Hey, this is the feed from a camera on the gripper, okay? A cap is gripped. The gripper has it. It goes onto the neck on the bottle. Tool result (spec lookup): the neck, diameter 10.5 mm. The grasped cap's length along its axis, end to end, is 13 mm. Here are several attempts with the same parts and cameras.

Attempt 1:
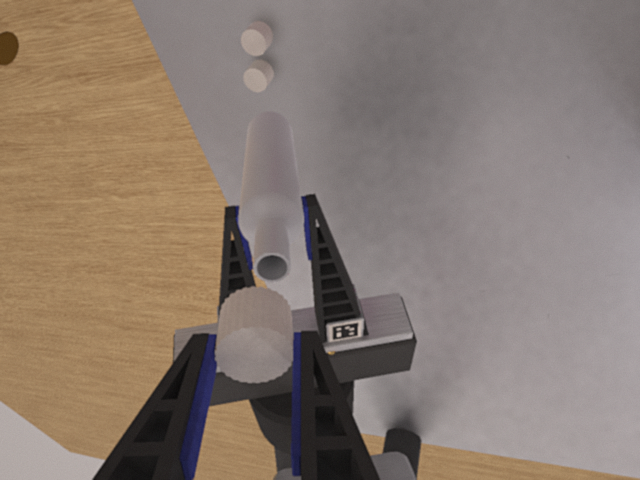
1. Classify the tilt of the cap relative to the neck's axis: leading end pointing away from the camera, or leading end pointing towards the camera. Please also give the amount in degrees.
0°
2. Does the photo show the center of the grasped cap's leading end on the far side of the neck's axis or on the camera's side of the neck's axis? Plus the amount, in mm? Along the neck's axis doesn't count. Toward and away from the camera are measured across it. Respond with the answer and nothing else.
2.9 mm to the camera's side
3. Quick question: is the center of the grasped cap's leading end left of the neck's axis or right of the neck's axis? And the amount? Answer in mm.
4.0 mm left

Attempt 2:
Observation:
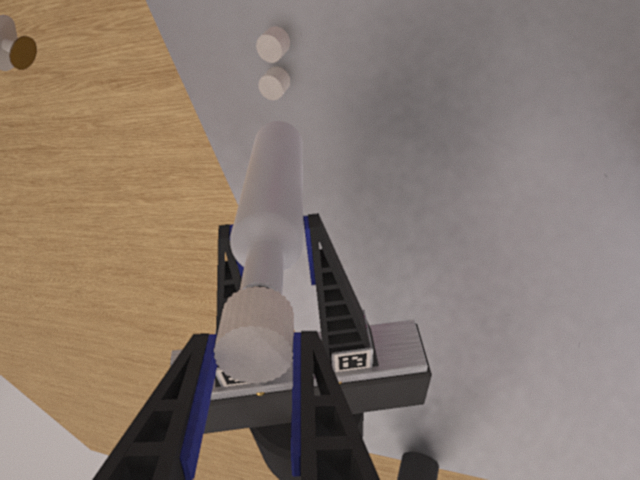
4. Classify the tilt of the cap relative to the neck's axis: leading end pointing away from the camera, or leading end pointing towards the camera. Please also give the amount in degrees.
0°
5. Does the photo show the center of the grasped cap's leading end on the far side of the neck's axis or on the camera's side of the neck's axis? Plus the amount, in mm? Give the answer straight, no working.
0.0 mm
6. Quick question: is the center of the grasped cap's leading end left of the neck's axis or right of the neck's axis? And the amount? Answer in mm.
0.0 mm

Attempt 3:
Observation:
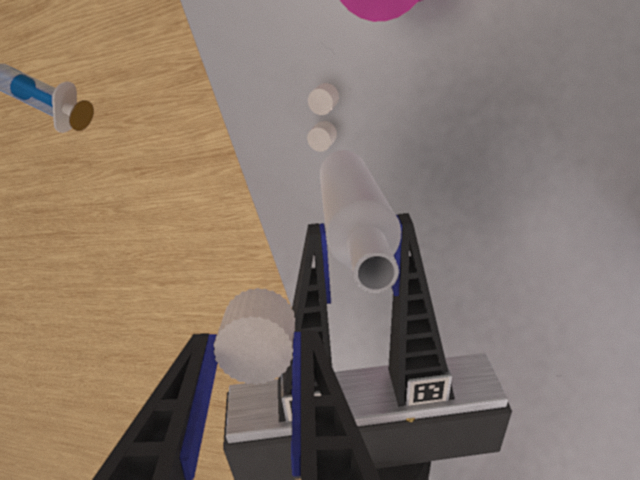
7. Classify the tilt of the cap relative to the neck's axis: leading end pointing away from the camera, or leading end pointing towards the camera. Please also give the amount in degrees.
0°
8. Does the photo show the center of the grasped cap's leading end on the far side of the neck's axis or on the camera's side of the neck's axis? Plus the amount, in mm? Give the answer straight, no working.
9.9 mm to the far side
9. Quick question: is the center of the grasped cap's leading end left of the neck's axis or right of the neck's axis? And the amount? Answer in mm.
27.8 mm left

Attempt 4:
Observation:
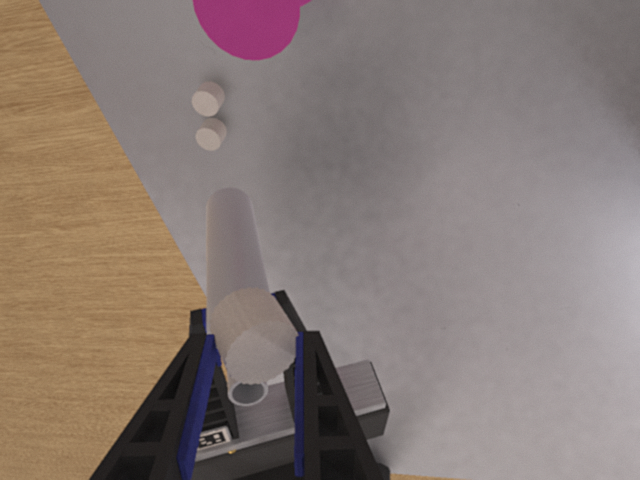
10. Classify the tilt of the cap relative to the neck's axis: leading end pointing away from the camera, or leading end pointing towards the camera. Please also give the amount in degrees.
1° away
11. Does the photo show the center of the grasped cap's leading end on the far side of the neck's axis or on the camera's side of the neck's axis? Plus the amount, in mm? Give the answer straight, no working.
27.1 mm to the camera's side
